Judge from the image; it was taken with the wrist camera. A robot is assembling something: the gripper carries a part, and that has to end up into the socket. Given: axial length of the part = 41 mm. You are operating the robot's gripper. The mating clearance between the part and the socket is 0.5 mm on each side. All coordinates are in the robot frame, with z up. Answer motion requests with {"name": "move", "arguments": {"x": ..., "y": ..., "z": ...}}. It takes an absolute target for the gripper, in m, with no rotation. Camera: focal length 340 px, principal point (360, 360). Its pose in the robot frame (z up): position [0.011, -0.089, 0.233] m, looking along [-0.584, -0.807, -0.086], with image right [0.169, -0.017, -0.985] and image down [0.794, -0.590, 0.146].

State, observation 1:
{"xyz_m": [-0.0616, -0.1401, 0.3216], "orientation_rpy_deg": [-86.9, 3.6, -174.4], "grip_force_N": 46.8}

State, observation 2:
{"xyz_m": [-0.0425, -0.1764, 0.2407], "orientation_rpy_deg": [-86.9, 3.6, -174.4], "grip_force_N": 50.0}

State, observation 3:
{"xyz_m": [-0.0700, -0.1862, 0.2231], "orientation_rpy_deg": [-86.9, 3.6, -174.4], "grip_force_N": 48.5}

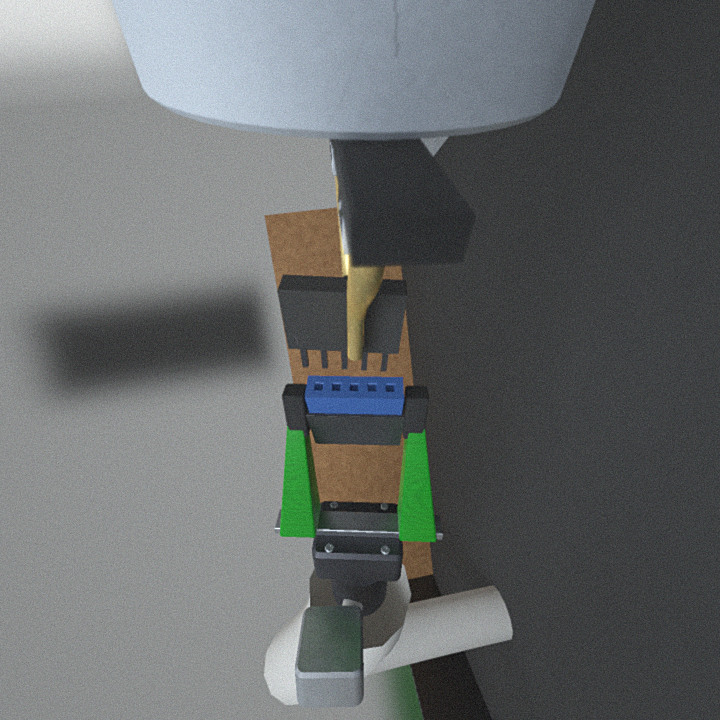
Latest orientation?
[-86.9, 3.6, -174.4]

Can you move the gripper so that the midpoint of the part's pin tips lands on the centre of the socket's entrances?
{"name": "move", "arguments": {"x": -0.0692, "y": -0.2014, "z": 0.2196}}

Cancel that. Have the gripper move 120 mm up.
{"name": "move", "arguments": {"x": -0.0700, "y": -0.1862, "z": 0.3431}}
